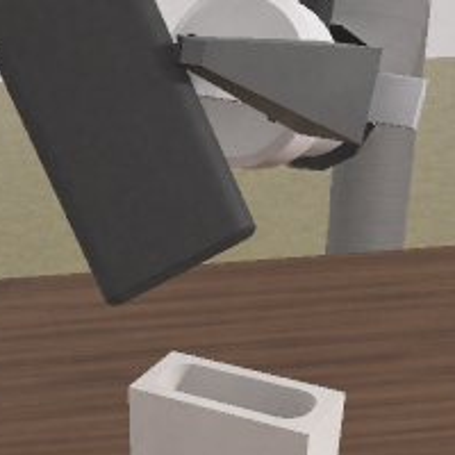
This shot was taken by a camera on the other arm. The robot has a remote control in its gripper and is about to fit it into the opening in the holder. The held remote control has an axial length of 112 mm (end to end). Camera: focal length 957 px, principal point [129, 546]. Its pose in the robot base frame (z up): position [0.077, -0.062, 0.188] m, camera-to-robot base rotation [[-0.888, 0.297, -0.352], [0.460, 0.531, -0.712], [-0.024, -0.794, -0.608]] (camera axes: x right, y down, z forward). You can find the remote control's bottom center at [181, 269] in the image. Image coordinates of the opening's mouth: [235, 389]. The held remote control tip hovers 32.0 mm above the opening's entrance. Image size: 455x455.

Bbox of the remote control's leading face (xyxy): [111, 231, 254, 305]
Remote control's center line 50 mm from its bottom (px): [94, 77]
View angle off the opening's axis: 62 degrees
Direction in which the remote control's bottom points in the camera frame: [0.43, 0.90, 0.09]
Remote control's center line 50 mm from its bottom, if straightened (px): [184, 42]
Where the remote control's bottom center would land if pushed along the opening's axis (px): [180, 386]
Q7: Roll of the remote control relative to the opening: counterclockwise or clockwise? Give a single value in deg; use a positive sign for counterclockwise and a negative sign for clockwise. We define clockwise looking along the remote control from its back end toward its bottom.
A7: 26
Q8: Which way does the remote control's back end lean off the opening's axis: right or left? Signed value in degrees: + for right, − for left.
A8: -26
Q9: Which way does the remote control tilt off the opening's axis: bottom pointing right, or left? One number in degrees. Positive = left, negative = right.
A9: -26
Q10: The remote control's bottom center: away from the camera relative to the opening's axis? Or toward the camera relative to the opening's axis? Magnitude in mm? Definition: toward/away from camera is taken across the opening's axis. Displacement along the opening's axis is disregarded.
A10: Away, 1 mm
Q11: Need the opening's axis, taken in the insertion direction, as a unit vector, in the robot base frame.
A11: [0.00, 0.00, -1.00]
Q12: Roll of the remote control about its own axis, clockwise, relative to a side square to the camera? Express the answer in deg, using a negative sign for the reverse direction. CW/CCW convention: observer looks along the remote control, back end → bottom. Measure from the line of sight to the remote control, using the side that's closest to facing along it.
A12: 6
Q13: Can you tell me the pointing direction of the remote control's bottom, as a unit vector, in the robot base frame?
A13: [-0.14, 0.61, -0.78]
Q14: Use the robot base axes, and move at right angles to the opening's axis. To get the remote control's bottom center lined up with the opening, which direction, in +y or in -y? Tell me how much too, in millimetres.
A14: +y, 9 mm
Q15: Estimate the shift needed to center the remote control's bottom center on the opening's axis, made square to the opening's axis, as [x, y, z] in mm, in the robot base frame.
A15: [-11.5, 8.9, 0.0]
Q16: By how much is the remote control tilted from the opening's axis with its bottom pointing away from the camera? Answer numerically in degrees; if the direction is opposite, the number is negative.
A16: -30
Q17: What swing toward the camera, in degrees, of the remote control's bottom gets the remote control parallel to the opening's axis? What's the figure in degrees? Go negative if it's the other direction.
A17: -30
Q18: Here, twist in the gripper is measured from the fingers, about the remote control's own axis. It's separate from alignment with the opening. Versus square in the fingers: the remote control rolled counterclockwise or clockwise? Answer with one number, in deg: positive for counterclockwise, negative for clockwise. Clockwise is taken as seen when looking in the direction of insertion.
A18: 14
